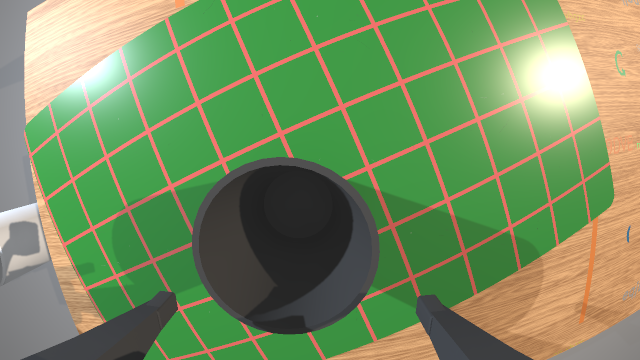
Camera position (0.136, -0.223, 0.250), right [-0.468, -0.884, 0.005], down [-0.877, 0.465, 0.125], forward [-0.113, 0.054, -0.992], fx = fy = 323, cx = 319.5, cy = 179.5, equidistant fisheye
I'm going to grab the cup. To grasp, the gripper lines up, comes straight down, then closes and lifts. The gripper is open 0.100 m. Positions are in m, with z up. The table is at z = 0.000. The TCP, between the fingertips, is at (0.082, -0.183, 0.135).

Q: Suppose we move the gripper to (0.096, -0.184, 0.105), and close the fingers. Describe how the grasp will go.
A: It's held firmly, and lifts cleanly.

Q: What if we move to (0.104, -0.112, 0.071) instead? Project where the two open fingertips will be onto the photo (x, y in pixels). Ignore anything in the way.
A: (122, 264) and (263, 274)

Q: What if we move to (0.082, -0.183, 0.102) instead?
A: (201, 272) and (397, 274)
